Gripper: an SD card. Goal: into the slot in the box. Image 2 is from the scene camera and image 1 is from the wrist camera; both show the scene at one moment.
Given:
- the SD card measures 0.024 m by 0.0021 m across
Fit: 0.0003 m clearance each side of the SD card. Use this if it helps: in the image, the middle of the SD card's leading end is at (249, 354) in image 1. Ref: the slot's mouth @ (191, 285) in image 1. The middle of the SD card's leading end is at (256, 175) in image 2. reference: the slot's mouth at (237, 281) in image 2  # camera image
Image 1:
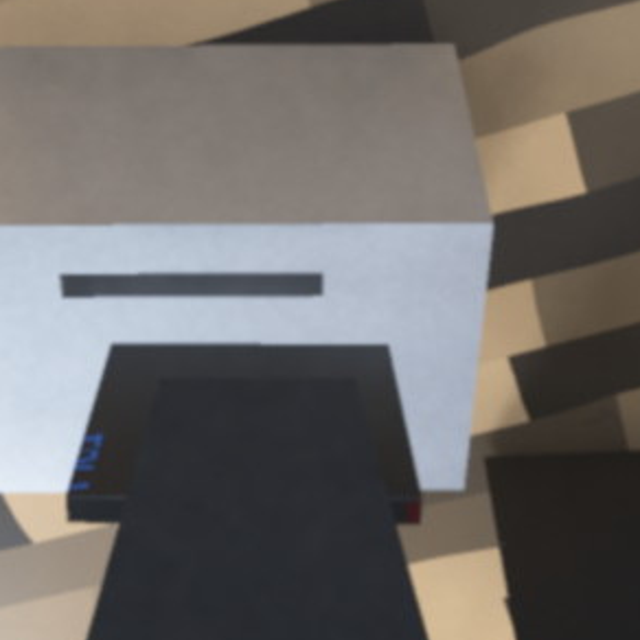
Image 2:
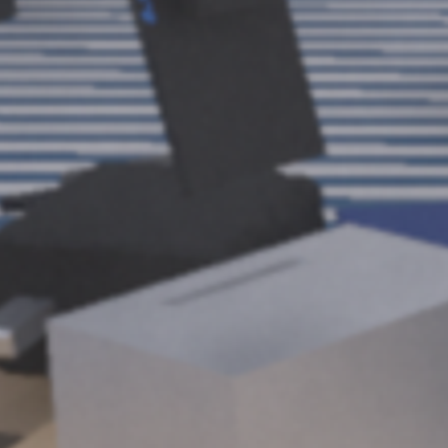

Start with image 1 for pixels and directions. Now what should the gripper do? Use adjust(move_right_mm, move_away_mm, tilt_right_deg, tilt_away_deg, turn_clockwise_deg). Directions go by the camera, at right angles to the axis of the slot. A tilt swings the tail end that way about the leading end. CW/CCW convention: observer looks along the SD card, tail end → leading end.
adjust(-5.4, 1.4, 1, 18, 0)
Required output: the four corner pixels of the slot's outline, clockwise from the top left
(59, 273), (323, 272), (323, 296), (61, 297)
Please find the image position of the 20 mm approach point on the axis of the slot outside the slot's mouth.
(184, 421)
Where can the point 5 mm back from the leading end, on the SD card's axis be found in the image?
(249, 373)
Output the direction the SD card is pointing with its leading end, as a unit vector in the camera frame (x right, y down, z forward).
[0.01, -0.39, 0.92]
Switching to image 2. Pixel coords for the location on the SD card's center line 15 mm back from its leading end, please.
(225, 56)
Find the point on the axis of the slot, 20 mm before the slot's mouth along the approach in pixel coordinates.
(228, 124)
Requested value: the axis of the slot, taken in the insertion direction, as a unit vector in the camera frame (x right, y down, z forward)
[0.01, 0.89, 0.46]
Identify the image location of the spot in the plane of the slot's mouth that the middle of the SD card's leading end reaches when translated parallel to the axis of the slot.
(261, 269)
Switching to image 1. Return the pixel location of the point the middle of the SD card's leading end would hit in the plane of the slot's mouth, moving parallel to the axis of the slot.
(250, 274)
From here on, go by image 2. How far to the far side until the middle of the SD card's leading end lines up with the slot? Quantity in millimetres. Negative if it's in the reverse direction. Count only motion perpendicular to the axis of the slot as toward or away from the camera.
-5
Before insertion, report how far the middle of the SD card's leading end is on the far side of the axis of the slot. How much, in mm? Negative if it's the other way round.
5
